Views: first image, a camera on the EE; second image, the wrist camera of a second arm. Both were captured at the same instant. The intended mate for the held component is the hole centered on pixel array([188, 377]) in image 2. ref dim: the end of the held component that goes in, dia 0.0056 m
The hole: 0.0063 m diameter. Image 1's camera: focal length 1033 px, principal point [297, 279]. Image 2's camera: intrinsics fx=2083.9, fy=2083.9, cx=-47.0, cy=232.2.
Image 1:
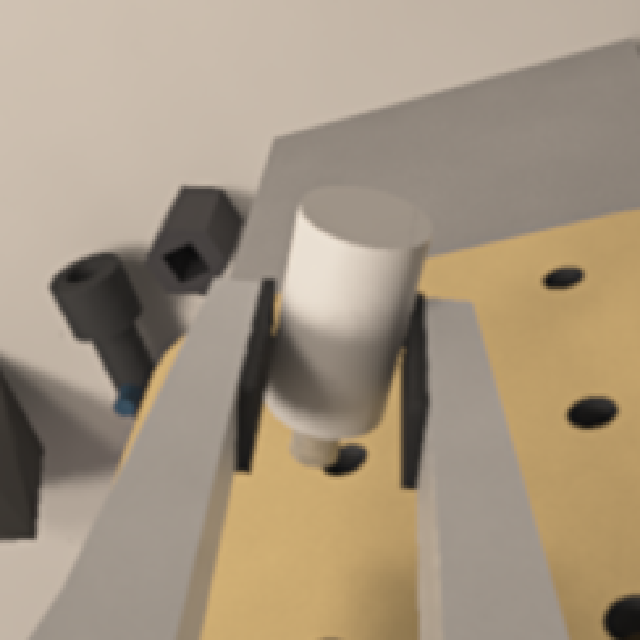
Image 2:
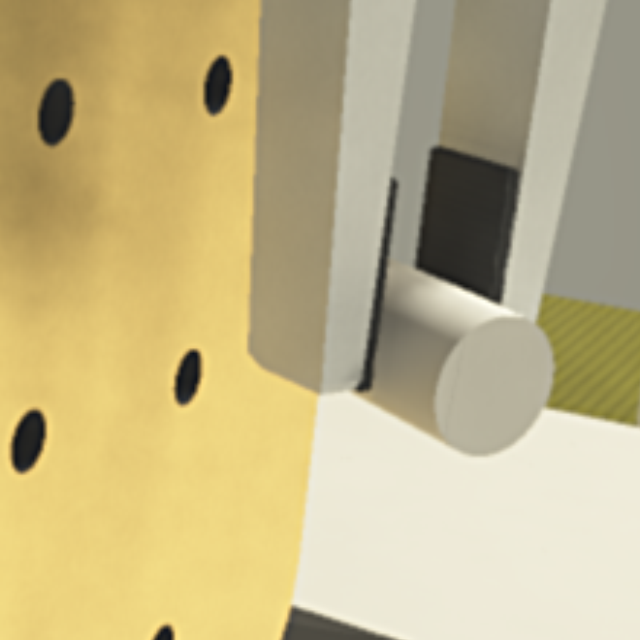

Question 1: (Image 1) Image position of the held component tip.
[312, 452]
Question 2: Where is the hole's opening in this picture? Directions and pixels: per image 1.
[344, 459]
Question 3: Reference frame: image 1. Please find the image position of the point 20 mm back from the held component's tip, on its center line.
[346, 302]
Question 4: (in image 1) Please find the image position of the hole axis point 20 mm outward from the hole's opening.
[293, 335]
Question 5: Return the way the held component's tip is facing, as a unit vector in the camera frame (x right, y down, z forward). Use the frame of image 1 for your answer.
[-0.17, 0.85, 0.49]
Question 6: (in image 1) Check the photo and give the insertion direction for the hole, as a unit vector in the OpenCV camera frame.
[0.33, 0.82, 0.46]
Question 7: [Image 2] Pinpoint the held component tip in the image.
[298, 289]
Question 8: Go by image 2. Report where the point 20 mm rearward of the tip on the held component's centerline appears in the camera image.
[423, 351]
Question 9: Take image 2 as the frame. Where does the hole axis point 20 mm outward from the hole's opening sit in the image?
[362, 420]
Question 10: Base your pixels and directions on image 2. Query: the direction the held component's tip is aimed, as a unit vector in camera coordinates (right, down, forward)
[-0.44, -0.26, 0.86]
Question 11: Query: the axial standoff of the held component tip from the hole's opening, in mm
11.9
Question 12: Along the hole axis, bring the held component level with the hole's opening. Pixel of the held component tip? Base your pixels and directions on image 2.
[195, 267]
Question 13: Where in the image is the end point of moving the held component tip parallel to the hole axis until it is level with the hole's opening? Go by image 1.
[344, 527]
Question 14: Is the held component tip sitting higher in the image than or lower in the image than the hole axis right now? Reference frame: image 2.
Higher
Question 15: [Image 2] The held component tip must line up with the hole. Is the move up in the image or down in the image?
Down
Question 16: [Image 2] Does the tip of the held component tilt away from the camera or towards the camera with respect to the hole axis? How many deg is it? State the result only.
27.2° away
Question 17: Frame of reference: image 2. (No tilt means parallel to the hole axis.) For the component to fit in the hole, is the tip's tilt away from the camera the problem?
Yes
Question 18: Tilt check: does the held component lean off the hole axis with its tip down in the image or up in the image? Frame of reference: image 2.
Up
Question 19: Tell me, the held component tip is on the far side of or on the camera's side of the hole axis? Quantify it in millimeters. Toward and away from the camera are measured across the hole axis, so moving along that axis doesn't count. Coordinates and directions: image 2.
4.2 mm to the camera's side
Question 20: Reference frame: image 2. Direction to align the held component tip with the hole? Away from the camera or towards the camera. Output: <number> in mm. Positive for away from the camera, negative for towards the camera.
4.2
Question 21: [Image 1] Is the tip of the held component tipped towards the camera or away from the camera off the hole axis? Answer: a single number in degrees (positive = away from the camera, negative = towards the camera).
7.8
